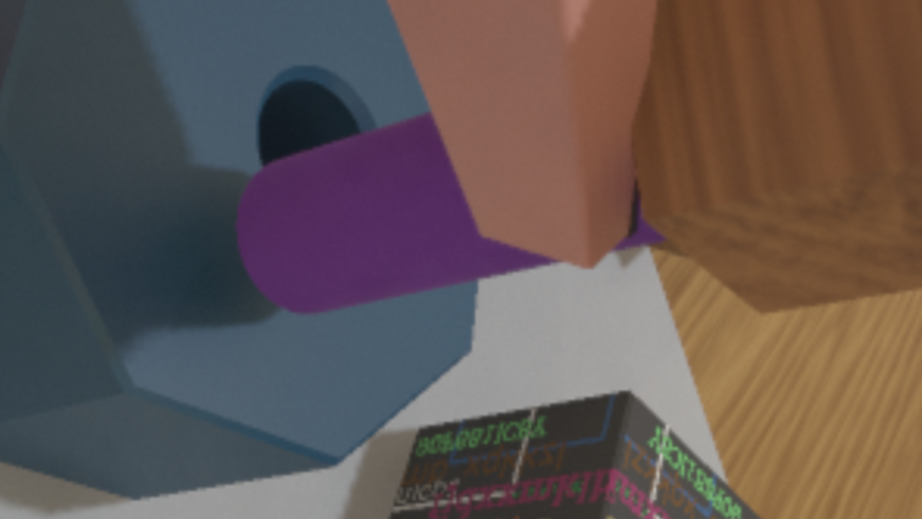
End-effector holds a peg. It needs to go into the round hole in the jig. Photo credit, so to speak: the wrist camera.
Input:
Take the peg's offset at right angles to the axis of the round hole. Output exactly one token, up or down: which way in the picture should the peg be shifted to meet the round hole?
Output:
up
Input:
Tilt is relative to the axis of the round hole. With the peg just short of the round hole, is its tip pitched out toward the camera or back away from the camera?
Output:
Back away from the camera
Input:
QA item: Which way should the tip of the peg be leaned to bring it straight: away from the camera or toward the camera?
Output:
The tip should be leaned 5° toward the camera.
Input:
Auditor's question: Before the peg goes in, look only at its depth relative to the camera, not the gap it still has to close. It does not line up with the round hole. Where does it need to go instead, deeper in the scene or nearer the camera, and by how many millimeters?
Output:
Deeper in the scene, 15 mm
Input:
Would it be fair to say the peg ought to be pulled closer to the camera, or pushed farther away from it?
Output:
pushed
